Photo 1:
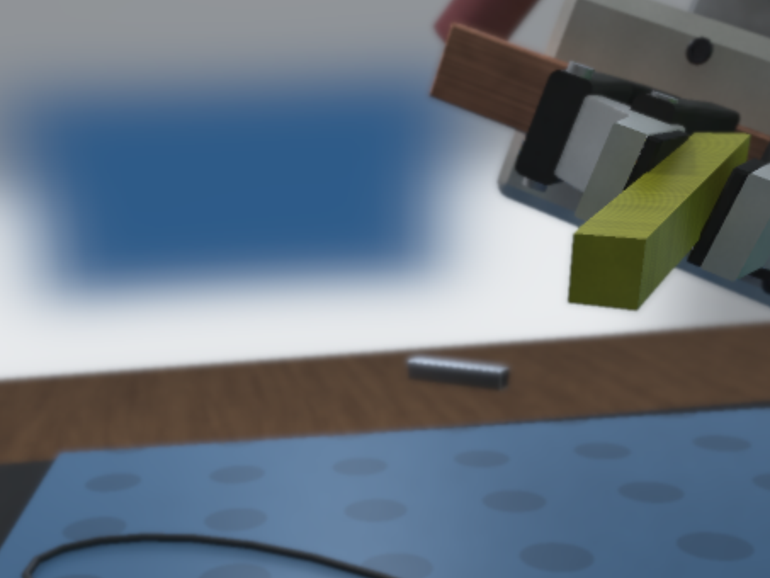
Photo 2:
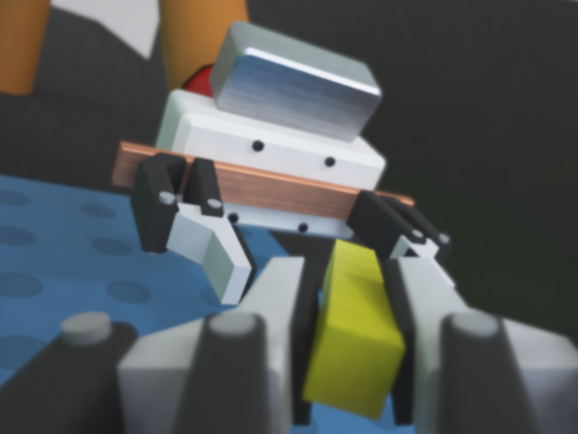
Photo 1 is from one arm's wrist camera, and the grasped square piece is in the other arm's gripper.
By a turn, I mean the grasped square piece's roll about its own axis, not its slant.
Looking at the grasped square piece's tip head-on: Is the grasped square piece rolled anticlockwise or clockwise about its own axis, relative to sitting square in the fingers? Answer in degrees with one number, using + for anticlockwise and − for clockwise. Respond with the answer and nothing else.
18
